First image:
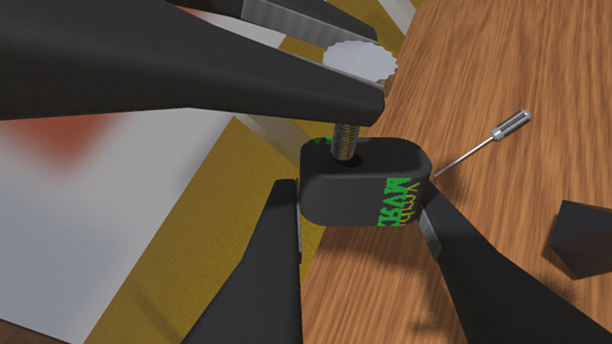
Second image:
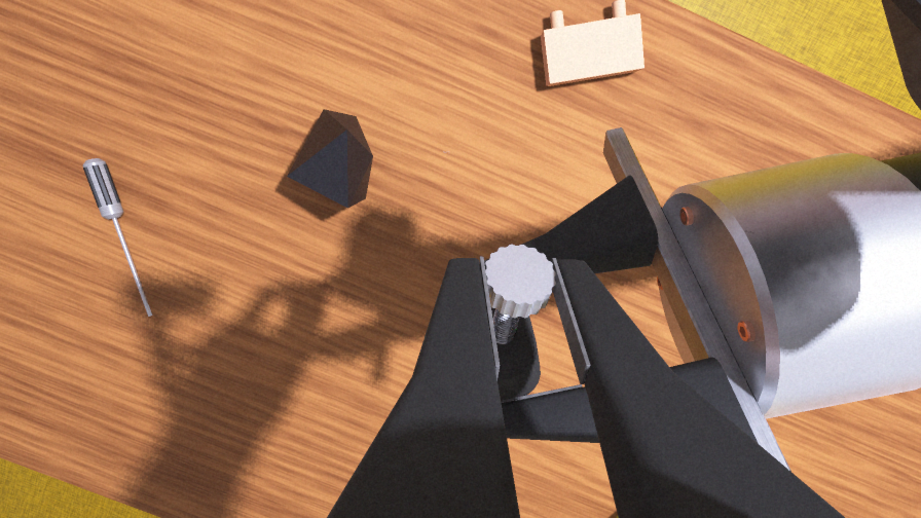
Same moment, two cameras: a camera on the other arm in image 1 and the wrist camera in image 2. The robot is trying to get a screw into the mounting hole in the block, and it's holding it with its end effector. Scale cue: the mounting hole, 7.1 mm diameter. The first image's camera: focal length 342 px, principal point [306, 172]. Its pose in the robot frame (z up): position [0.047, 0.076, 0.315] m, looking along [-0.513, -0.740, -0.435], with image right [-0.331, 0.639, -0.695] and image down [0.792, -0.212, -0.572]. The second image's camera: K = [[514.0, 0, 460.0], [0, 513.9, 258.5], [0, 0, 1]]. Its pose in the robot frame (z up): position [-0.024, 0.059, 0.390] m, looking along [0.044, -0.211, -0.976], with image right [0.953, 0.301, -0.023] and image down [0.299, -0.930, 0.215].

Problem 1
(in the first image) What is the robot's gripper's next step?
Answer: Swing the screw's rear end 4° left and 15° farther from the camera, pivoting on its leading end. Shift the screw 2.0 mm right. Then guide it straight in.
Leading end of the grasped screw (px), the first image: [342, 152]
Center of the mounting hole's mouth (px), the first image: [349, 159]
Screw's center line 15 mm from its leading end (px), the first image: [351, 104]
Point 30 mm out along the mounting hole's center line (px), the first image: [365, 34]
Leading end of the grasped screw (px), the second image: [501, 333]
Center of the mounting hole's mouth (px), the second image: [502, 329]
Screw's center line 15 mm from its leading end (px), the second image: [511, 301]
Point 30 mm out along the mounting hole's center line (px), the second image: [484, 264]
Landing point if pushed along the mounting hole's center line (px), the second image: [502, 337]
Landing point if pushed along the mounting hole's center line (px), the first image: [341, 159]
